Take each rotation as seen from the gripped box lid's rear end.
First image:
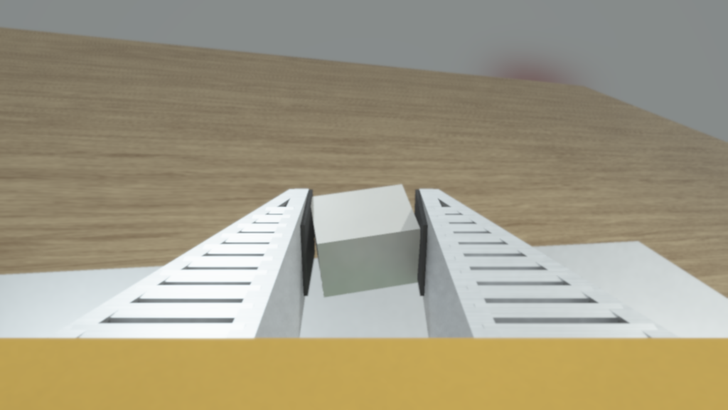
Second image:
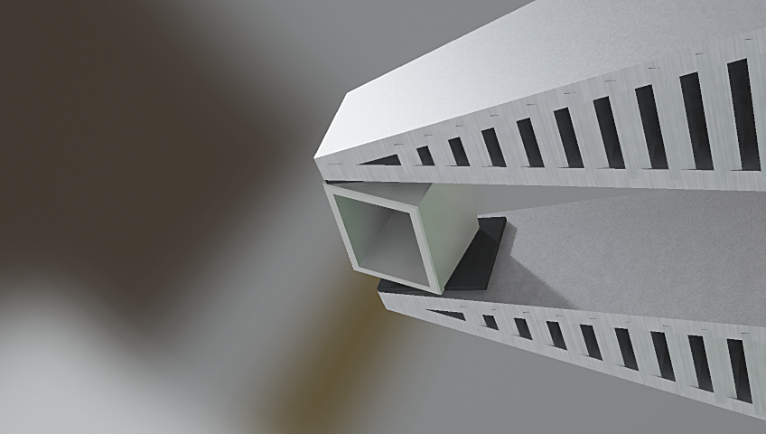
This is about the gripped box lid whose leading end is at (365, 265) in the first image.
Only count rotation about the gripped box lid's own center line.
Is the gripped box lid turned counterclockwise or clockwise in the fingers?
counterclockwise
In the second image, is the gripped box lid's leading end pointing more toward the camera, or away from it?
toward
